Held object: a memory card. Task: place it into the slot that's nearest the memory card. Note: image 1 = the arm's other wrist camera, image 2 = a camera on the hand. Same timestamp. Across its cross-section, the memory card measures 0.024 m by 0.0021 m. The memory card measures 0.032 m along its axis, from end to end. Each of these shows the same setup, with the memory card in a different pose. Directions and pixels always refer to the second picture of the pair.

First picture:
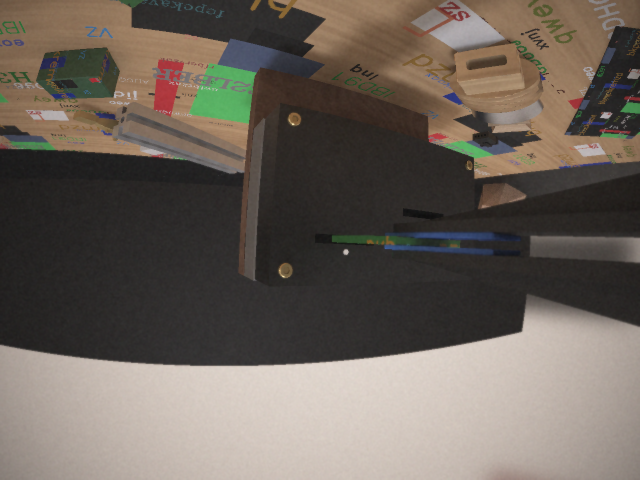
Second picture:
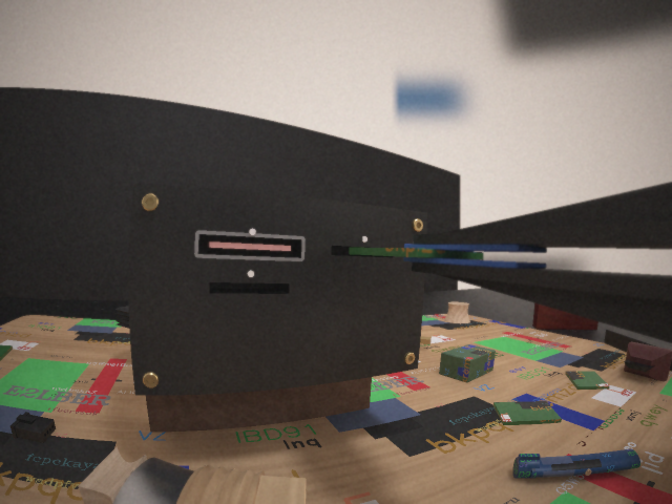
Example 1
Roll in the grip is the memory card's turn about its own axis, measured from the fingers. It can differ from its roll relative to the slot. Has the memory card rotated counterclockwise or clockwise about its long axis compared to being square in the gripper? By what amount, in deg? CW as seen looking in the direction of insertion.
0°

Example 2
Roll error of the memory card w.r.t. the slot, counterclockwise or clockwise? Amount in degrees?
0°

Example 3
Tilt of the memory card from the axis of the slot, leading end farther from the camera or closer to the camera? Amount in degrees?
0°

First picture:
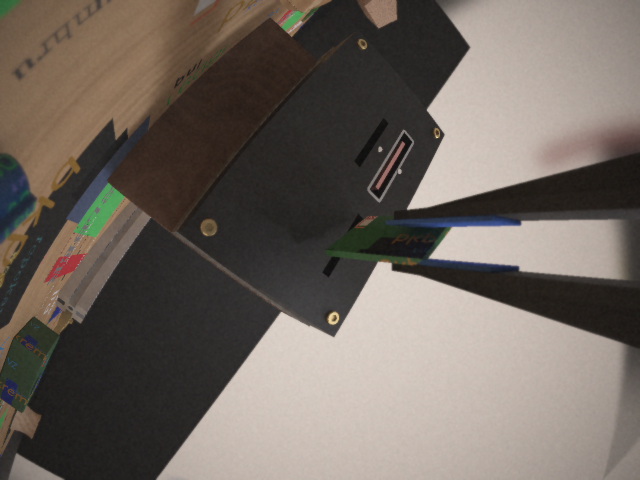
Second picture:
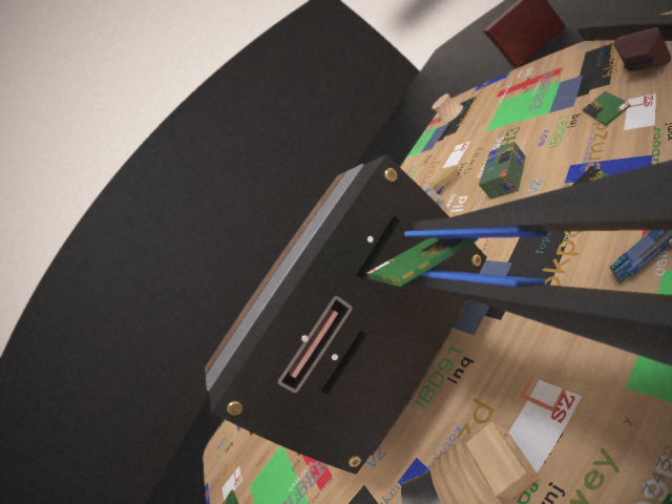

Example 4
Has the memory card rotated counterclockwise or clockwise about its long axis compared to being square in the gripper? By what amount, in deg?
30° counterclockwise

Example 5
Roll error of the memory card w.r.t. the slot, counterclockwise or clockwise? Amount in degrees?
26° clockwise

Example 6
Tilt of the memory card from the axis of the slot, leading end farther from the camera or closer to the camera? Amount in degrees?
15° farther

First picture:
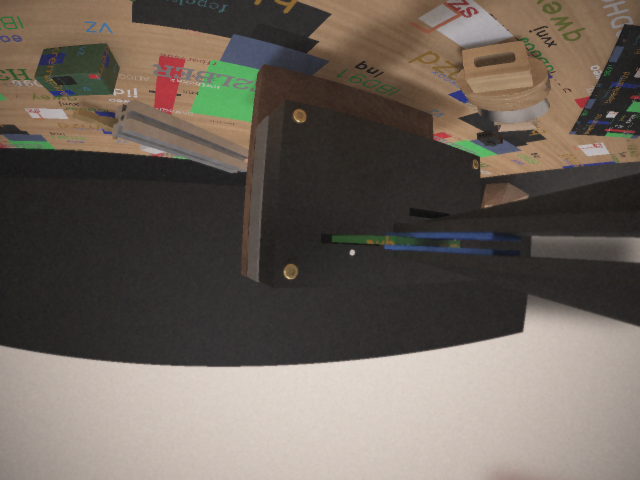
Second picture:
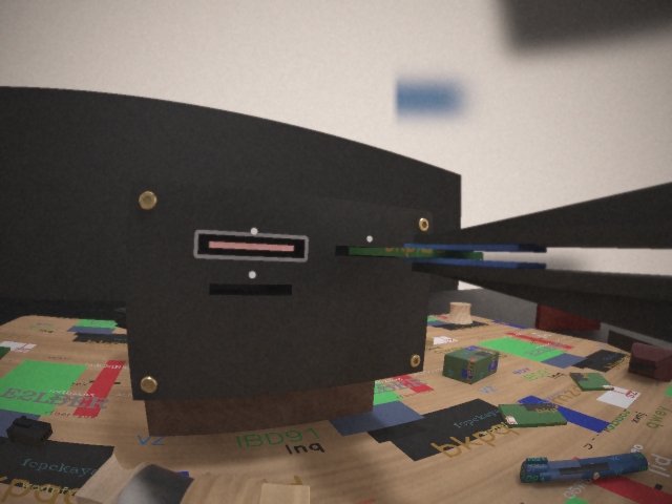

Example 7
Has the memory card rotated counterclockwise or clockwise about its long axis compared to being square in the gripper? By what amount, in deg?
0°

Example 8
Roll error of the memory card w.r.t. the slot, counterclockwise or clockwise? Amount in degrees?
0°

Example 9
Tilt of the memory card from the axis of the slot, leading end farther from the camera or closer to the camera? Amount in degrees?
0°

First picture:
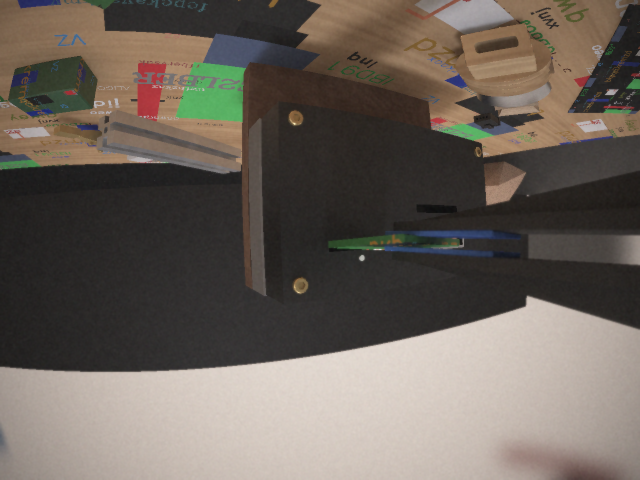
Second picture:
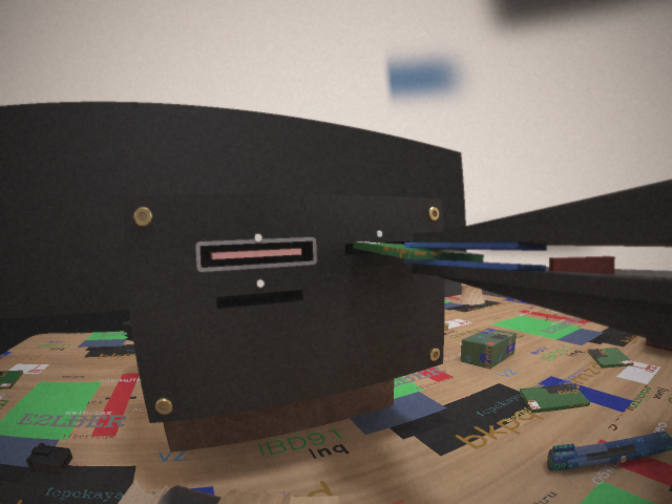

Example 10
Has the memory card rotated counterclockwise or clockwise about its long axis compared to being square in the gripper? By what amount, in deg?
0°

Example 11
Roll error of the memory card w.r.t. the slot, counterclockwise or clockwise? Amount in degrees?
5° clockwise

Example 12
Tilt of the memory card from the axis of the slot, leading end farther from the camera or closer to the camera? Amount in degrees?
5° farther
